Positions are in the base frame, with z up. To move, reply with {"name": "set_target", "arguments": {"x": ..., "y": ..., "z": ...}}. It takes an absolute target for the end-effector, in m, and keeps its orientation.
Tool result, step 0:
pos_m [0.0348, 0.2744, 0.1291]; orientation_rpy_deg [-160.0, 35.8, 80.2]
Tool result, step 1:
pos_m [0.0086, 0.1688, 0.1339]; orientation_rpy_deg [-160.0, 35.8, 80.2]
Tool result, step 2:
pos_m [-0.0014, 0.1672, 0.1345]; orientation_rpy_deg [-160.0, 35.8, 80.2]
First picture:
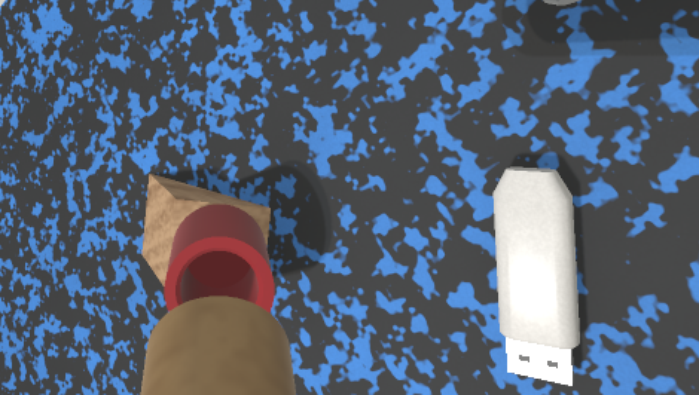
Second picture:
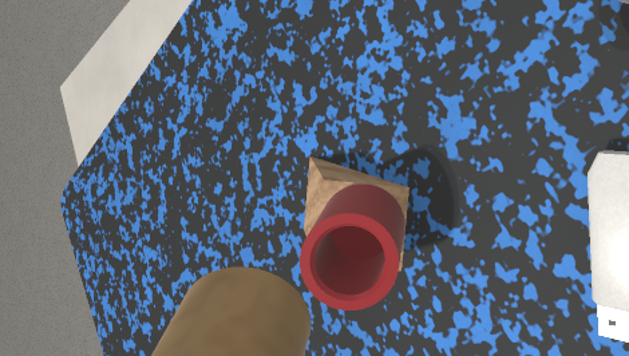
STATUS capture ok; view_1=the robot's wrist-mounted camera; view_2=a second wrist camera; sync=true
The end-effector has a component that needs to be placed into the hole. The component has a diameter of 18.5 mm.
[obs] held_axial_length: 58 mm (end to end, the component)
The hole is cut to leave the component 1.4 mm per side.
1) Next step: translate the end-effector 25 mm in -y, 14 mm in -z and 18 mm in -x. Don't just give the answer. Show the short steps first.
Now at [-0.0014, 0.1672, 0.1345]
Move by [-0.0180, -0.0250, -0.0140]
x: -0.0014 - 0.0180 = -0.0194
y: 0.1672 - 0.0250 = 0.1422
z: 0.1345 - 0.0140 = 0.1205
So: {"name": "set_target", "arguments": {"x": -0.0194, "y": 0.1422, "z": 0.1205}}
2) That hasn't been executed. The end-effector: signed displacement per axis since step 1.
[-0.0100, -0.0016, 0.0006]
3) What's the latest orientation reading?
[-160.0, 35.8, 80.2]
